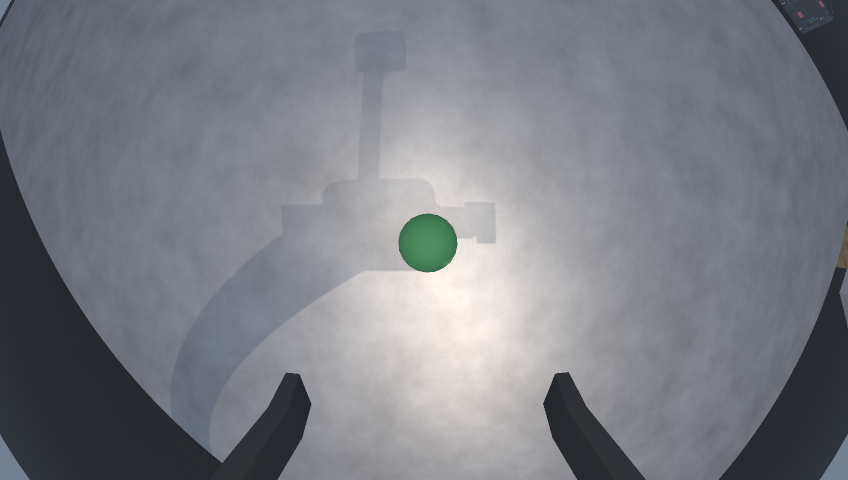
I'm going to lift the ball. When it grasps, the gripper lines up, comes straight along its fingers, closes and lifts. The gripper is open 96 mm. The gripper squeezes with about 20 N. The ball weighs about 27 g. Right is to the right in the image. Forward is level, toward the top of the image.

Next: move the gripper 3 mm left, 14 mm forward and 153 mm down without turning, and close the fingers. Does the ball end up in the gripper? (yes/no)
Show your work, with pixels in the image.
Open fingertips: [364, 285] and [483, 285]
Their height above the table: 10 mm
Way in: clear.
Between the pads: nothing. They close 5 mm to the side of it.
Answer: no
